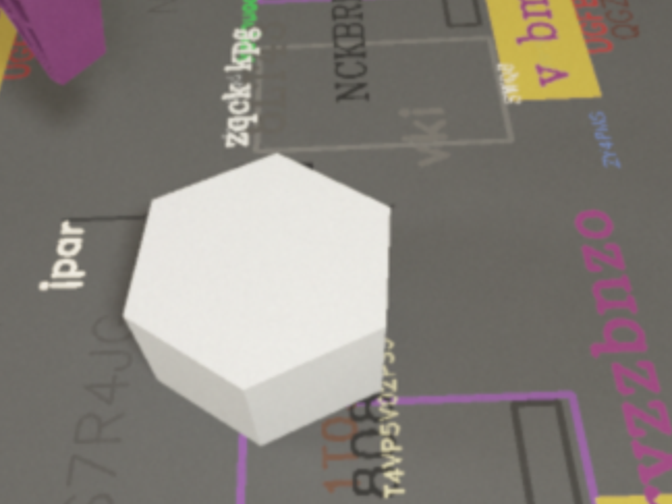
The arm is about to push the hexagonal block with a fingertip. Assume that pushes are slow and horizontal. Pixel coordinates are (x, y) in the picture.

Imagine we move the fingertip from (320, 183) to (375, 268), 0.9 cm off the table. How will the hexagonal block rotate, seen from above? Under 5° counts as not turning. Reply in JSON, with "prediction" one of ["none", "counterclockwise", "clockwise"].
{"prediction": "clockwise"}
